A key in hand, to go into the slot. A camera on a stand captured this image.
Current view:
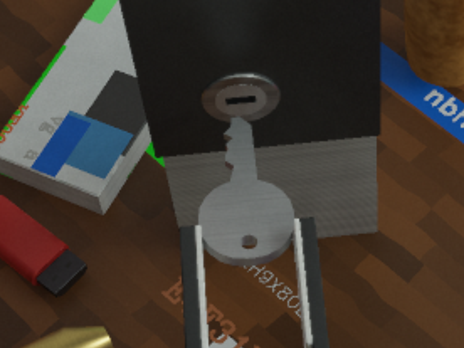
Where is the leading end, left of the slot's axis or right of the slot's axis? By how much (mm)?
Left, 2 mm
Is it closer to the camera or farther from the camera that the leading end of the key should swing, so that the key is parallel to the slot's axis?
Closer
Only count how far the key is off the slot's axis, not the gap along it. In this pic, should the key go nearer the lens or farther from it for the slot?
Farther
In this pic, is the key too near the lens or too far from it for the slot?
Too near
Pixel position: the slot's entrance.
(240, 100)
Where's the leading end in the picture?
(235, 120)
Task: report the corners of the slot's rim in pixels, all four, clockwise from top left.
(225, 98), (255, 95), (256, 101), (226, 104)
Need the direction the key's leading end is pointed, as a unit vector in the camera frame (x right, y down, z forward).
[-0.11, -0.79, 0.60]
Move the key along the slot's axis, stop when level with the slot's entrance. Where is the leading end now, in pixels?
(233, 91)
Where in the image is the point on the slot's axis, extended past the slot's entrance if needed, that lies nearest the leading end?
(243, 128)
